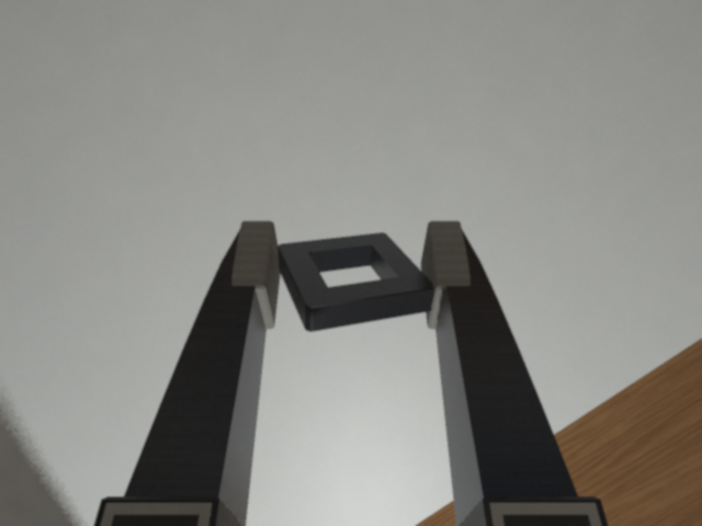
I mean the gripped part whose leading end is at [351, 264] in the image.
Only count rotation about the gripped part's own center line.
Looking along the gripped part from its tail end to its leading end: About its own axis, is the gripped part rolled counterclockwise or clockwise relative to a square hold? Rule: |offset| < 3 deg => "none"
clockwise

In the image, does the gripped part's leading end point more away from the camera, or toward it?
toward
